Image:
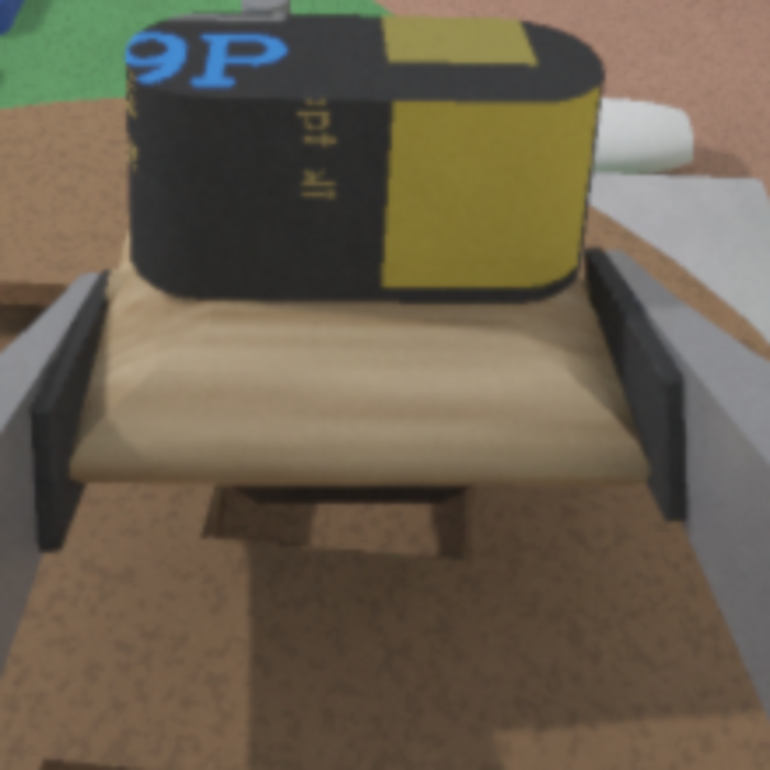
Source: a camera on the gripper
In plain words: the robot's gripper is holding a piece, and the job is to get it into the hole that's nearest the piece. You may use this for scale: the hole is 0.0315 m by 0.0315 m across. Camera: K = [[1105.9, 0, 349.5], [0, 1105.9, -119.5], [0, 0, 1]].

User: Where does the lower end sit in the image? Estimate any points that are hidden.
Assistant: x=346, y=432

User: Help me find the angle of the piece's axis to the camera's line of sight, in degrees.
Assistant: 45°

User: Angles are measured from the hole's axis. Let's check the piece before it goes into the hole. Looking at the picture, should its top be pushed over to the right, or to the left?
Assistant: Left

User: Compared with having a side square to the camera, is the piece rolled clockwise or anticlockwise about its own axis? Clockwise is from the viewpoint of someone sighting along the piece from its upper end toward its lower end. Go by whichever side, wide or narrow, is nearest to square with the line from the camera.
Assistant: Anticlockwise

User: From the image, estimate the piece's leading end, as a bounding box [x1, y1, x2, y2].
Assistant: [257, 369, 440, 504]

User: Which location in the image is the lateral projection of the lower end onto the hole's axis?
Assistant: x=347, y=385

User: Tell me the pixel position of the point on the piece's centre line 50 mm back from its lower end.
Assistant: x=364, y=79

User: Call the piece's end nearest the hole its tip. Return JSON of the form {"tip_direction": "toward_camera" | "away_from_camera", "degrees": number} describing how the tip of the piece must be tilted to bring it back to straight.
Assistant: {"tip_direction": "away_from_camera", "degrees": 2}

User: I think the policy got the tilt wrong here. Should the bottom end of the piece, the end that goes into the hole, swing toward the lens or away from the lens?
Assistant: away

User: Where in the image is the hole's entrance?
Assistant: x=350, y=438

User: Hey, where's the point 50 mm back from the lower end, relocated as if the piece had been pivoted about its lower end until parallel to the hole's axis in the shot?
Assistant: x=330, y=86

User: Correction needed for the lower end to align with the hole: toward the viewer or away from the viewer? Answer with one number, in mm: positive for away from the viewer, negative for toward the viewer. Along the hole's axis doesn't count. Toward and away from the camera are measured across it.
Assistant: 7.8

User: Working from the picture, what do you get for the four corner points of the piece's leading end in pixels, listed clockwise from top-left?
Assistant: x=264, y=369, x=422, y=371, x=440, y=504, x=257, y=504

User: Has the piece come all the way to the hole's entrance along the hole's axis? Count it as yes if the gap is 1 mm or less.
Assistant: No

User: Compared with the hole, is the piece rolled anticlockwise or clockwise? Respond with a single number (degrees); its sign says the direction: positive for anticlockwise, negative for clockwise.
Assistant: 9

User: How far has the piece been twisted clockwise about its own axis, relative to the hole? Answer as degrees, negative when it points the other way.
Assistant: -9

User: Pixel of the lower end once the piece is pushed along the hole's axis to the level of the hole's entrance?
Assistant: x=348, y=487
